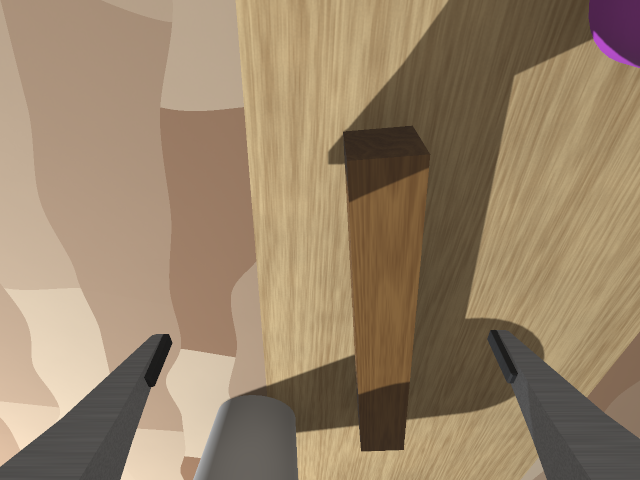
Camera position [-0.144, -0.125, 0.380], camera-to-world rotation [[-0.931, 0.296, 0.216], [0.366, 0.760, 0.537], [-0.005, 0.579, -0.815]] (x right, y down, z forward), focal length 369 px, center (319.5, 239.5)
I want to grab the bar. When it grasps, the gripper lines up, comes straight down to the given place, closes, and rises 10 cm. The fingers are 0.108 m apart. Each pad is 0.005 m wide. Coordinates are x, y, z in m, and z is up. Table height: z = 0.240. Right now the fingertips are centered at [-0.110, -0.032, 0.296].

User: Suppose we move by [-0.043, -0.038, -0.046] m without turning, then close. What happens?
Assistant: It's held firmly, and lifts cleanly.

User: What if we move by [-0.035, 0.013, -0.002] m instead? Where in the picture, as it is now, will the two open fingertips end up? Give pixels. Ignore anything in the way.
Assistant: [281, 332] and [595, 328]

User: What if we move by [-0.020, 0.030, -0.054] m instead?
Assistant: [276, 278] and [496, 274]
